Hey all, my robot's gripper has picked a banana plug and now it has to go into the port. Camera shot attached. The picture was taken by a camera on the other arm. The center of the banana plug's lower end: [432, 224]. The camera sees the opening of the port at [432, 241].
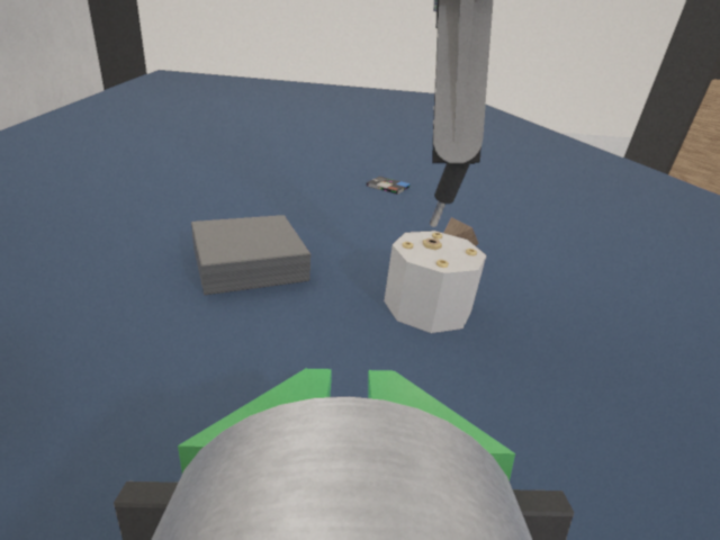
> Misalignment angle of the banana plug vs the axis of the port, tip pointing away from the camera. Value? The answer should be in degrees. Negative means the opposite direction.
17
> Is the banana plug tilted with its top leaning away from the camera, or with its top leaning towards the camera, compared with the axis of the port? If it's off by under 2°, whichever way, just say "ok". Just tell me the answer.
Towards
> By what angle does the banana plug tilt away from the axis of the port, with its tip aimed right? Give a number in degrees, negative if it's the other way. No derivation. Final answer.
-9
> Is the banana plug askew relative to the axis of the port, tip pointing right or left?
Left
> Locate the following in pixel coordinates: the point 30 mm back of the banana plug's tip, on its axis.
[452, 177]
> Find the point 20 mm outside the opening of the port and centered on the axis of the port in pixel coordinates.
[439, 205]
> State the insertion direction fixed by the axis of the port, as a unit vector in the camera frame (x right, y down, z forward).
[-0.10, 0.87, 0.49]
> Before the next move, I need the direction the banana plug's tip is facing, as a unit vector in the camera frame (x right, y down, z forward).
[-0.18, 0.65, 0.73]
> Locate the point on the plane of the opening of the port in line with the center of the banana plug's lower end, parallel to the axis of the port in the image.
[429, 240]
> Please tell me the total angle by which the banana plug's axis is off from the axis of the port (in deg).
19°
